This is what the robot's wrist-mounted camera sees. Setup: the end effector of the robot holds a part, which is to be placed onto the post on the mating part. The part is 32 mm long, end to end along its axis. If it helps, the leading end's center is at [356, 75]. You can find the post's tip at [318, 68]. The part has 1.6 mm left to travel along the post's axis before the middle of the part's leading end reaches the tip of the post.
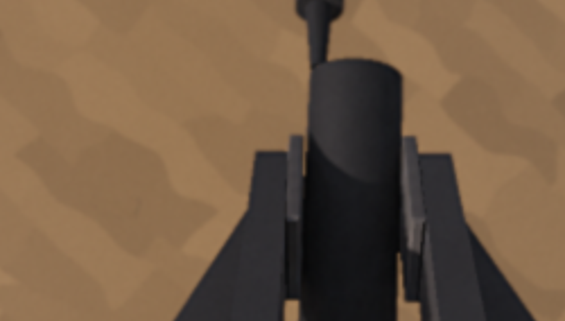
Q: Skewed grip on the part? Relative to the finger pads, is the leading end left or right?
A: Right

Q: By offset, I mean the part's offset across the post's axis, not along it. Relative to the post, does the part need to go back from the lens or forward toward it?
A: Back from the lens, 1 mm.

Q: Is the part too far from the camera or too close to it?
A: Too close to the camera, by 1 mm.

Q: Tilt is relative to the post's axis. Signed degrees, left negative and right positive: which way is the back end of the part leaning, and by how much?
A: -2°

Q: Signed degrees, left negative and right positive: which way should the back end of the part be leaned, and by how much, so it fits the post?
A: +2°

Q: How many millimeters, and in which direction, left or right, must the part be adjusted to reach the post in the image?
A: 4 mm, left

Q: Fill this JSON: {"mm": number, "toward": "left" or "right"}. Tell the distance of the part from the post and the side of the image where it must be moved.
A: {"mm": 4, "toward": "left"}

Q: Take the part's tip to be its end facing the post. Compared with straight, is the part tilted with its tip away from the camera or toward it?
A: It's tilted with its tip toward the camera.

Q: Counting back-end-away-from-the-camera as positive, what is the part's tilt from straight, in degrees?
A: 14 degrees

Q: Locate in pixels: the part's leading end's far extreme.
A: [355, 92]

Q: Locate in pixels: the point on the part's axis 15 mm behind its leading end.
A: [351, 207]

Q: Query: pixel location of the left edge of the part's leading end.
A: [309, 73]

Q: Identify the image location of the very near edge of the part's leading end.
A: [357, 56]

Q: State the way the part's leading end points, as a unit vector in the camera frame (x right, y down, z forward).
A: [0.04, -0.97, 0.22]

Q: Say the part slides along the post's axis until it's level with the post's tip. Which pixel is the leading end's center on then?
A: [356, 63]

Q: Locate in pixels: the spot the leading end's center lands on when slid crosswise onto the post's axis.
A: [317, 79]

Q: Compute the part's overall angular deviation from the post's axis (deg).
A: 14 degrees
